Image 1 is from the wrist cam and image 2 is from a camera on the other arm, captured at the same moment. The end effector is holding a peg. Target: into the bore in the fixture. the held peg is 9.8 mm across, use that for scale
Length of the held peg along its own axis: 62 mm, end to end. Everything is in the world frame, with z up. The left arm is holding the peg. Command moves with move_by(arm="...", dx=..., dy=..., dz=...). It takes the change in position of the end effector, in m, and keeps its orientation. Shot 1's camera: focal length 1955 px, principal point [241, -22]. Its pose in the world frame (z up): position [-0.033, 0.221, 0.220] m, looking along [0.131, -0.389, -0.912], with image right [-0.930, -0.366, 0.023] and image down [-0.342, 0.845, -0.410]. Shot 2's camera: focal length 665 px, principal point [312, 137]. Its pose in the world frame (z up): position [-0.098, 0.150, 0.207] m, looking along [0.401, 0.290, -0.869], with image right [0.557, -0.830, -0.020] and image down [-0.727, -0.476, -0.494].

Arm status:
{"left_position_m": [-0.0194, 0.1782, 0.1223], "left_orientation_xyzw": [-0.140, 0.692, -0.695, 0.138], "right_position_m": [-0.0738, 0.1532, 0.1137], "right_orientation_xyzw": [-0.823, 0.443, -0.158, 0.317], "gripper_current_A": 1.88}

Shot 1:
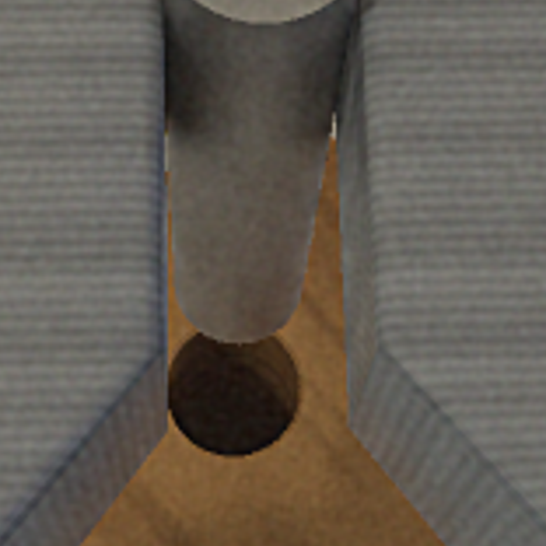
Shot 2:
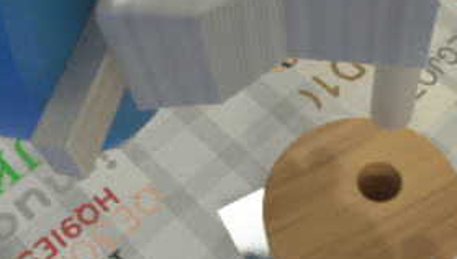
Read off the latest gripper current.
1.88 A
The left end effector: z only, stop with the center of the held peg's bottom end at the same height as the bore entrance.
move_by(arm="left", dx=0.0000, dy=0.0000, dz=-0.0361)
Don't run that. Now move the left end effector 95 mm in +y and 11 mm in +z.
move_by(arm="left", dx=0.0000, dy=0.0950, dz=0.0110)
